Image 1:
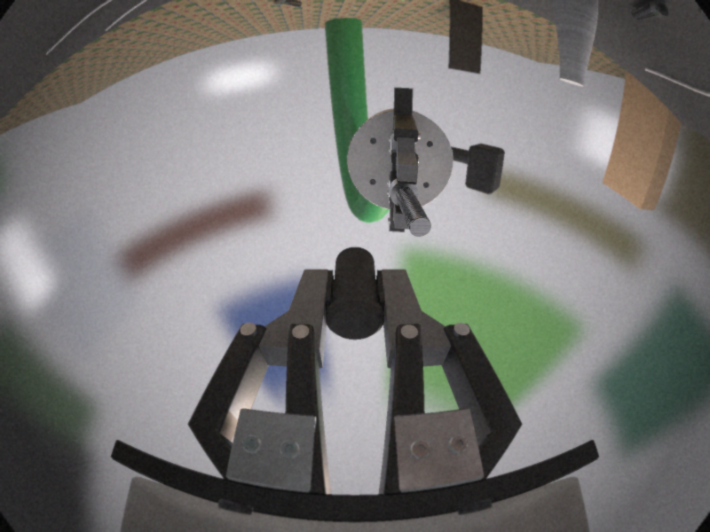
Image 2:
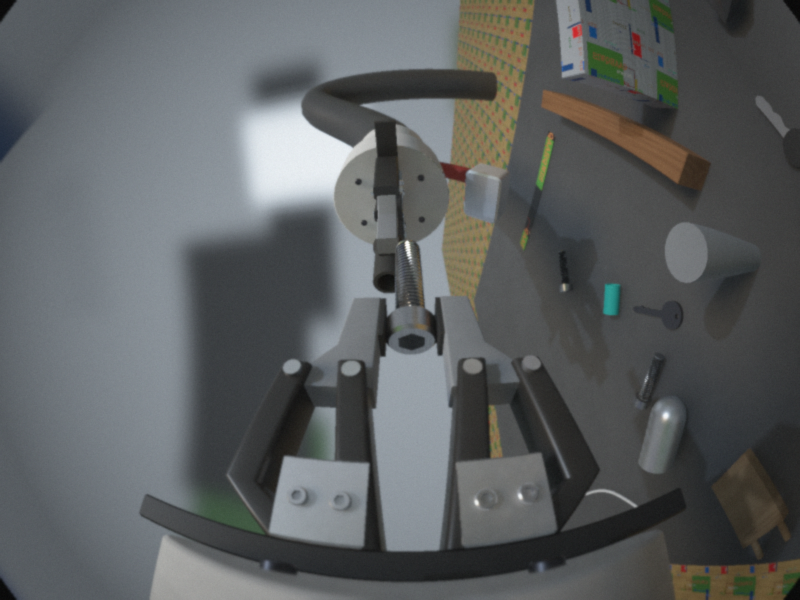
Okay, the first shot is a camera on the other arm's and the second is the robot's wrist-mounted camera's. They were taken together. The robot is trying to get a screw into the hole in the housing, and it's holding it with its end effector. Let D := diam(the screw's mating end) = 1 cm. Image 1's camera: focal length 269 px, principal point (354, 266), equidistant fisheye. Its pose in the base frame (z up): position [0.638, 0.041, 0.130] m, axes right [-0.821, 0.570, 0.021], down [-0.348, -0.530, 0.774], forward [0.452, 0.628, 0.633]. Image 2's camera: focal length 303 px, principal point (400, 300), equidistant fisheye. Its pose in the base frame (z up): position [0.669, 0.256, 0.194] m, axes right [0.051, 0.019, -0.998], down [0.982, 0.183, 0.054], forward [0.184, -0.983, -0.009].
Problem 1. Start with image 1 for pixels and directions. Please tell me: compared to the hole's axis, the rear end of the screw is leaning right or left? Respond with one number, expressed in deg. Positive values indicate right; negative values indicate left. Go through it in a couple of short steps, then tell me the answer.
Tip at (420, 227)
30 mm back along its center line: (407, 199)
If it were straight, that would be at (408, 199)
The difference has a component of 1.3 px left
At about 1.91 px/mm, that's 1.3 / 1.91 = 0.7 mm
Its rear end leans asin(0.7 / 30) = 1° that way, so its tip points right
Answer: -1

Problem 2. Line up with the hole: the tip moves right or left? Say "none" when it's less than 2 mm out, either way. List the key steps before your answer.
Tip at (420, 227), hole at (355, 262)
Gap along the axis ≈ 11.1 mm
Pushed straight in, it lands at (426, 241)
Its miss has a component of 74.5 px right
Scale that way ≈ 2.54 px/mm
Offset = 74.5 / 2.54 = 29.3 mm
Answer: left

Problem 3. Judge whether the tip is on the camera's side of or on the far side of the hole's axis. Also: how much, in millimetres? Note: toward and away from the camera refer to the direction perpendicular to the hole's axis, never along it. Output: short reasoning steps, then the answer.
Image 1: tip at (420, 227), hole at (355, 262)
Image 2: tip at (407, 249), hole at (388, 282)
Let g be the gap along the axis, d the offset away from image 1's camera, and s the offset to the right in image 1
s ≈ 29.3 mm
In image 1 it looks 14.7 mm out along the axis: 0.6 g - 0.78 d + 0.18 s = 14.7
In image 2 it looks 7.4 mm across the axis (right is positive): -0.99 d + 0.13 s = 7.4
Solving: g = 11.0 mm, d = -3.6 mm
Answer: camera's side, 3.6 mm

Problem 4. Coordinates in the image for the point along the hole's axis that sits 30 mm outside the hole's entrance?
(355, 226)

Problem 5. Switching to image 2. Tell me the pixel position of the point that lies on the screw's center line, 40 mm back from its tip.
(411, 328)

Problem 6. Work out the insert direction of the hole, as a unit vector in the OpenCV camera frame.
[-0.01, -0.71, 0.70]

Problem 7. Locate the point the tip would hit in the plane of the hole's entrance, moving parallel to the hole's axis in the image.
(406, 233)

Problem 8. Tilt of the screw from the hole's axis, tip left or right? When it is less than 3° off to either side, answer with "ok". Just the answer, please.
ok
